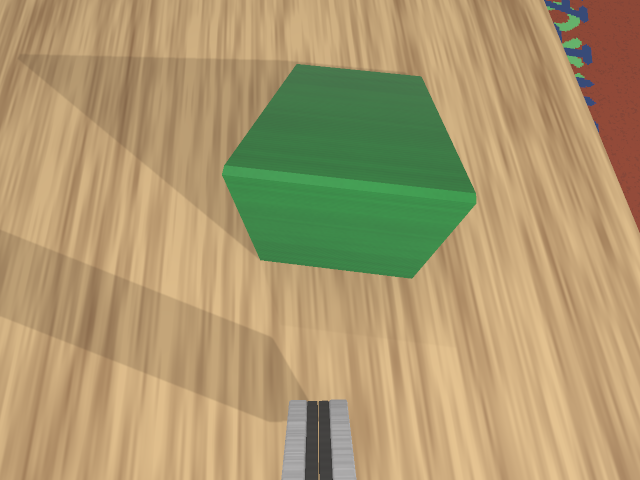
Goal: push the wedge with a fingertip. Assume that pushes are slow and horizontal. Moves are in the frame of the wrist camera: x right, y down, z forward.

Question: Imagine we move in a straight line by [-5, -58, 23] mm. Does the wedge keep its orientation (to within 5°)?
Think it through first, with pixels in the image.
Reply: The push goes from [318, 422] to [303, 191].
In the image, it goes mostly up.
The center of mass is at [348, 162]. Projected to the push's height, it's at [346, 179].
The push's line passes left of the center of mass.
Pushing up, left of the center of mass, turns it clockwise.
Answer: No
